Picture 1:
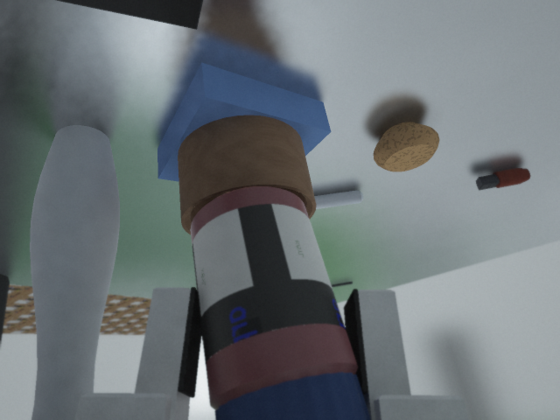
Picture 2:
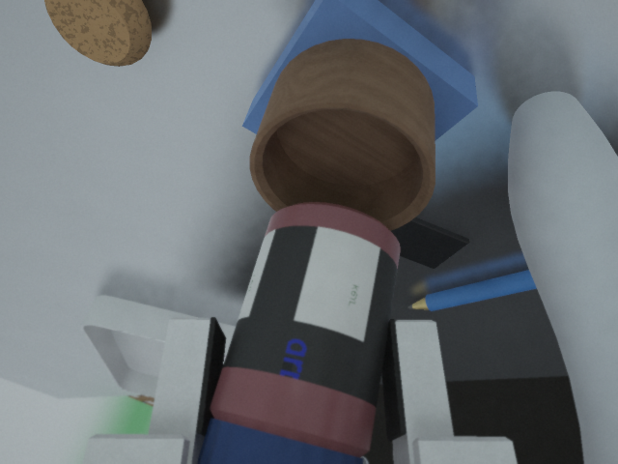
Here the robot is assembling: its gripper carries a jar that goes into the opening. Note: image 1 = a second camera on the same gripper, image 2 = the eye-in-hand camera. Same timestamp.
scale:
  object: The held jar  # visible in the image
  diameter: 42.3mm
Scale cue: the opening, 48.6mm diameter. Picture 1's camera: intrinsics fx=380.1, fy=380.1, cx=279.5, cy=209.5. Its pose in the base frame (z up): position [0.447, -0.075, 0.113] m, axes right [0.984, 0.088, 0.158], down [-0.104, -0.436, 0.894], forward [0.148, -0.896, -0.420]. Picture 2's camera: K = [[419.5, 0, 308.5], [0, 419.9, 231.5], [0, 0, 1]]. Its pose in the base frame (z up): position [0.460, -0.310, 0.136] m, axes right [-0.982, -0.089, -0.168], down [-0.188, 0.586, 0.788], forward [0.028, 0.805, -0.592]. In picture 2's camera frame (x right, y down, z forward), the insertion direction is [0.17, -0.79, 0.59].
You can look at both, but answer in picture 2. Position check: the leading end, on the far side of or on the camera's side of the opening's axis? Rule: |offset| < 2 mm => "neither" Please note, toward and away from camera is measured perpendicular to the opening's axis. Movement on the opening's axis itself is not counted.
far side
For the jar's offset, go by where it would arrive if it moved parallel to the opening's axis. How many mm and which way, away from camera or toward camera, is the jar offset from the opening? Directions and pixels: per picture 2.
16.4 mm away from the camera.
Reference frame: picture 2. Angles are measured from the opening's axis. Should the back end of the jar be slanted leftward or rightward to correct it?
It should be slanted rightward.
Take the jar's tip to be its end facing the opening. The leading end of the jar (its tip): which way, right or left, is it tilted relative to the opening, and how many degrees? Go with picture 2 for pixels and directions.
Right, 3.4°
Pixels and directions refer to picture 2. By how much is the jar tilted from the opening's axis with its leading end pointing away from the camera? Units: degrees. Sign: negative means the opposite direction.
-9.9
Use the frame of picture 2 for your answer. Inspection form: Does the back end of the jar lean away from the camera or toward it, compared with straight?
The back end leans 9.9° away from the camera.
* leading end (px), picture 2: (334, 235)
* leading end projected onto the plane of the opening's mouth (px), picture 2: (337, 215)
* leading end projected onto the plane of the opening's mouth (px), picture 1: (246, 200)
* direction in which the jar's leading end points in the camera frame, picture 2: [0.23, -0.87, 0.44]
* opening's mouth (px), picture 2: (339, 181)
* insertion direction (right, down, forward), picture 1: [-0.16, -0.89, 0.42]
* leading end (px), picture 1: (248, 220)
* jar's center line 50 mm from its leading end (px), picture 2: (296, 397)
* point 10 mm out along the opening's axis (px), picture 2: (335, 206)
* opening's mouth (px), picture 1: (250, 218)
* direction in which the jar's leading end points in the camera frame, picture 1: [-0.22, -0.80, 0.56]
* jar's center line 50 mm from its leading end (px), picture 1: (279, 358)
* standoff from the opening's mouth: 8.0 mm
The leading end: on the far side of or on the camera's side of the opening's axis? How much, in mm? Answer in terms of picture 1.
camera's side, 16.4 mm
